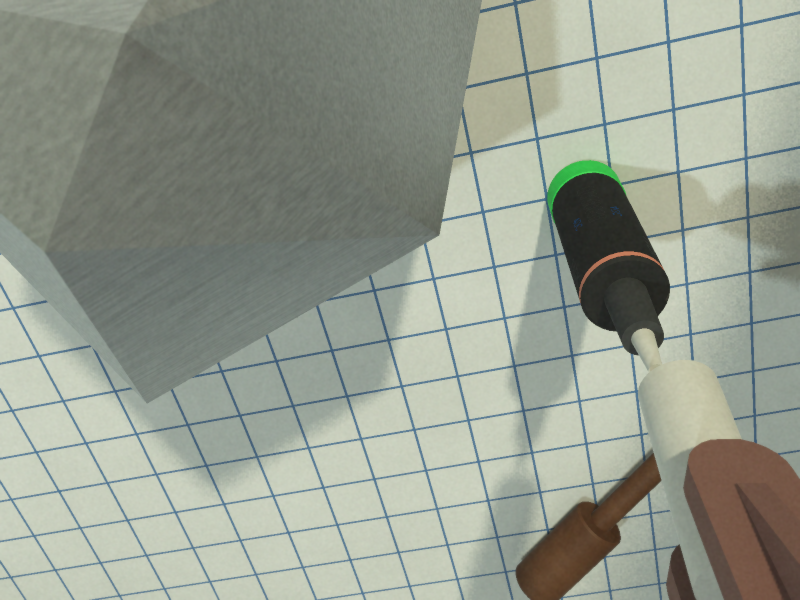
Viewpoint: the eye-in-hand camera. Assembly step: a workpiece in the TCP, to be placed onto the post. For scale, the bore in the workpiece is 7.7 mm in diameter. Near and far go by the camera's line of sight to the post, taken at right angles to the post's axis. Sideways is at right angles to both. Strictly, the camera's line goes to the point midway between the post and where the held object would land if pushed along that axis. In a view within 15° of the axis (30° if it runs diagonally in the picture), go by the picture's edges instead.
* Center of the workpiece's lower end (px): [677, 388]
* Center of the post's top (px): [656, 370]
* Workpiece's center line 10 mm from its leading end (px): [695, 442]
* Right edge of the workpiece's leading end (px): [716, 375]
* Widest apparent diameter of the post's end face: 15 px
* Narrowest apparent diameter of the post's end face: 12 px
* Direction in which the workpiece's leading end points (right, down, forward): [0.03, -0.59, 0.81]
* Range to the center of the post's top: 13.0 cm
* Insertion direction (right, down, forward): [0.02, -0.51, 0.86]
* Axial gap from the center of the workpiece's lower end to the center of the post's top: 7.0 mm
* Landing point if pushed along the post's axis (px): [664, 359]

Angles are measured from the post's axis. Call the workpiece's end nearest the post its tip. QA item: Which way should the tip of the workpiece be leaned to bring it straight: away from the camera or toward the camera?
The tip should be leaned 4° away from the camera.

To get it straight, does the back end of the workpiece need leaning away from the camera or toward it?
Toward the camera

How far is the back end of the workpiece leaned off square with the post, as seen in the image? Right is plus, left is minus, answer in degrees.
-3°

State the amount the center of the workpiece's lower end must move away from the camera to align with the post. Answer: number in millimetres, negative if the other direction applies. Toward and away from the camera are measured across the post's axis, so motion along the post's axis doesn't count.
+1.3
